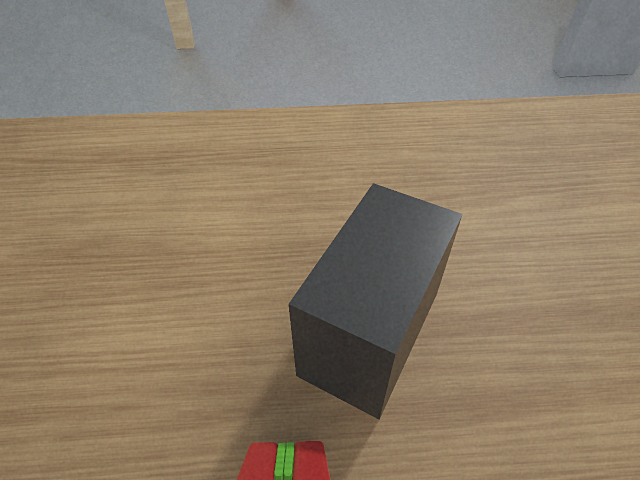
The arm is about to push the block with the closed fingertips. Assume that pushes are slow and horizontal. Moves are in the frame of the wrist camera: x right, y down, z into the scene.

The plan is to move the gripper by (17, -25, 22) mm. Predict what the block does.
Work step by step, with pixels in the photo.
The push goes from (287, 468) to (341, 364).
In the photo, it goes mostly up.
The center of mass is at (376, 298). Projected to the push's height, it's at (374, 311).
The push's line passes through the center of mass.
Pushing up, through the center of mass, slides it with almost no turn.
Answer: It slides along with almost no turn.
